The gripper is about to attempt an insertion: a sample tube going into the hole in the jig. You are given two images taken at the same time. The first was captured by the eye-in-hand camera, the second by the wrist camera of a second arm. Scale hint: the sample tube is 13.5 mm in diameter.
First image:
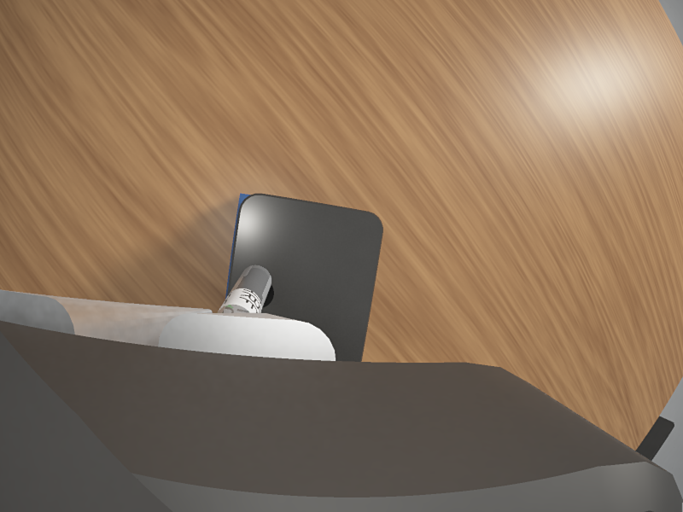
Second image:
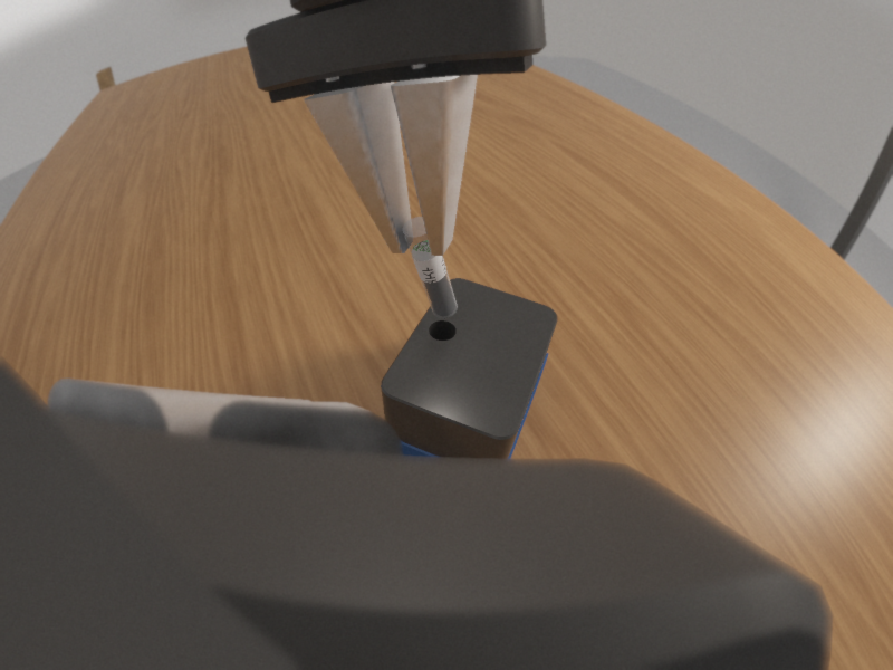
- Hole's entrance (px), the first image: (258, 293)
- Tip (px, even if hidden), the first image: (256, 279)
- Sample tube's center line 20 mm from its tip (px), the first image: (248, 296)
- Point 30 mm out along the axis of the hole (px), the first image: (261, 307)
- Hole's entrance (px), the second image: (442, 330)
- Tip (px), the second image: (445, 309)
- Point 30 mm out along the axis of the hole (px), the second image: (444, 288)
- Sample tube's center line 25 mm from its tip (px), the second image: (434, 278)
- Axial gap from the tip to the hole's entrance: 8 mm
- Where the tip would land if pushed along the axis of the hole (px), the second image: (444, 320)
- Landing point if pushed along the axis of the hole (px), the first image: (256, 276)

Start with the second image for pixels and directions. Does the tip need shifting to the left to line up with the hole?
Yes

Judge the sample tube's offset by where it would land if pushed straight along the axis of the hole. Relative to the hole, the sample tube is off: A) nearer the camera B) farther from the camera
B

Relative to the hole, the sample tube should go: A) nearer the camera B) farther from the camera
A

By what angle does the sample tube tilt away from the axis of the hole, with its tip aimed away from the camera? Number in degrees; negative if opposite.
+8

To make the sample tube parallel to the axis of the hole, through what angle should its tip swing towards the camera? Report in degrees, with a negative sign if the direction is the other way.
+8

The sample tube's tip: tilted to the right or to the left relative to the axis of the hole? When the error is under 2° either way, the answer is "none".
Right

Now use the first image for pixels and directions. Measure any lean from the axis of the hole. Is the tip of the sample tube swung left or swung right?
It's swung right.

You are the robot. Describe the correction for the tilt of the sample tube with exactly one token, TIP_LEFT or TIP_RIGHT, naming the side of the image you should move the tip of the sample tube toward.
TIP_LEFT
